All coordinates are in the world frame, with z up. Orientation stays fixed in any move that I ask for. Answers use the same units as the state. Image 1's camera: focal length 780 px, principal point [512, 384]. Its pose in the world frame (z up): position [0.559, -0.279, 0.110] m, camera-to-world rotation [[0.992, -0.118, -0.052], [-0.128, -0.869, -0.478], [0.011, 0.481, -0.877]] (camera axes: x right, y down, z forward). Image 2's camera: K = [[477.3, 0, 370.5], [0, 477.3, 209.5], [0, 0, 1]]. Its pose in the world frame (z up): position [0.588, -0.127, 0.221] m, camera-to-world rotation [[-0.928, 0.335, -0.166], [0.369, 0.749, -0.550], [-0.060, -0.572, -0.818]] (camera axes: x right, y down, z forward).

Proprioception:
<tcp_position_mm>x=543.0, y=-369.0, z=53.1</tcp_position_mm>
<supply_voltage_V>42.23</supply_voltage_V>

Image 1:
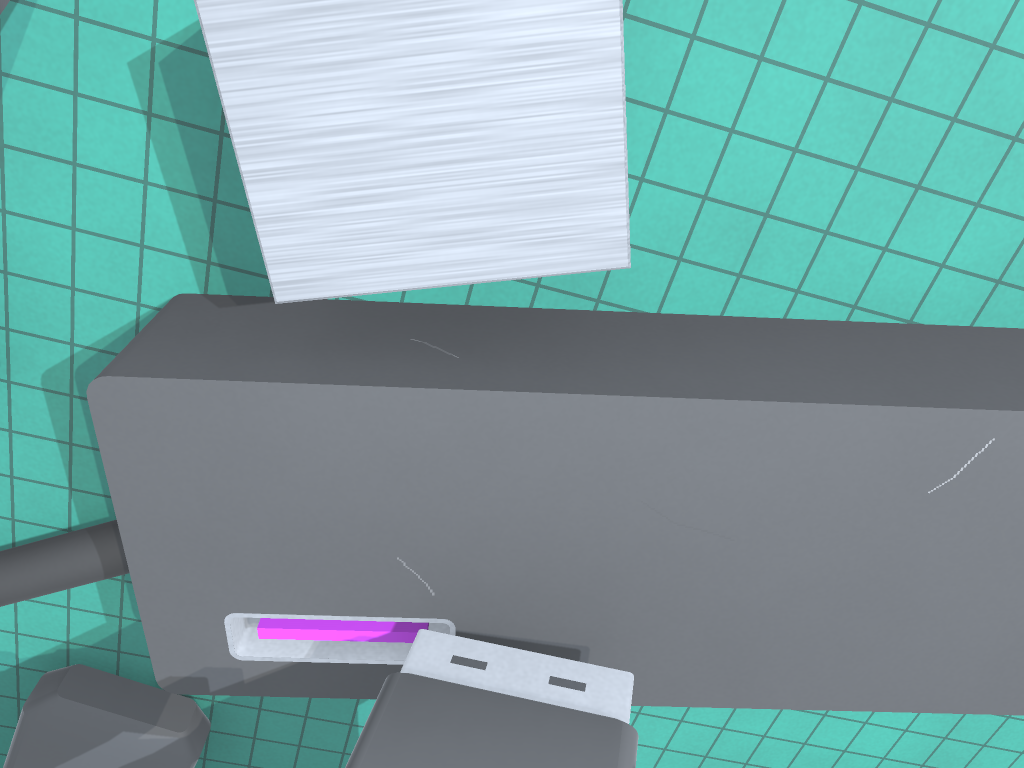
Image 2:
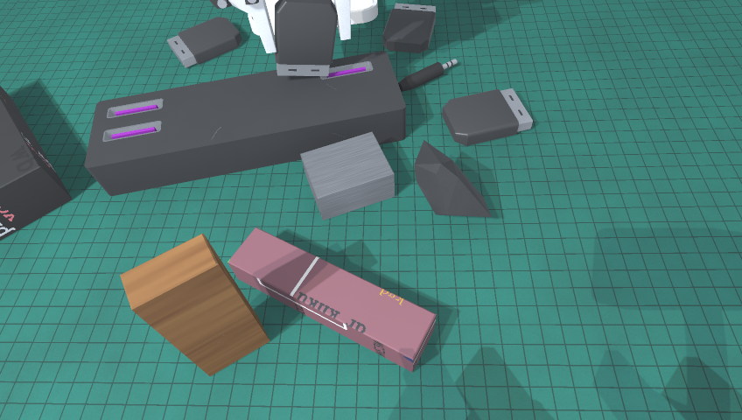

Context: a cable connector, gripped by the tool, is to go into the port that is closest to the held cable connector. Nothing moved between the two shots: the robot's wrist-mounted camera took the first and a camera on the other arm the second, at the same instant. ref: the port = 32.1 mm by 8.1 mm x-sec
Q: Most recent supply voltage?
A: 42.23 V
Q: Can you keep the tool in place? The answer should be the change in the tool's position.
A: x=0.0, y=0.0, z=0.0
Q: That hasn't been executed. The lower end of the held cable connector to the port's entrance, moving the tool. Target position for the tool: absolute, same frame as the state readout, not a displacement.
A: x=516.6, y=-364.7, z=48.5
